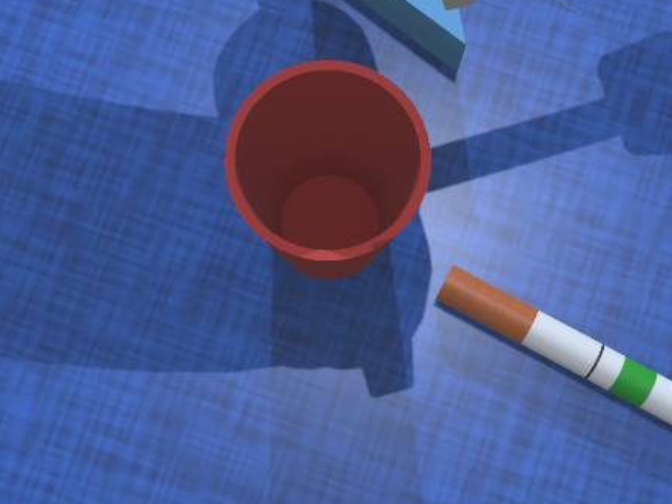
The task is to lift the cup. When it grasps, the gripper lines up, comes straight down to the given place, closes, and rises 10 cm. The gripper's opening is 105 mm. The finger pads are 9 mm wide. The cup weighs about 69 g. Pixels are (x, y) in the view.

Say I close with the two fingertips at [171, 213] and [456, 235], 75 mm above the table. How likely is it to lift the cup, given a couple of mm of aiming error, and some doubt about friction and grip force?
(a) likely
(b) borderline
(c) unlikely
a
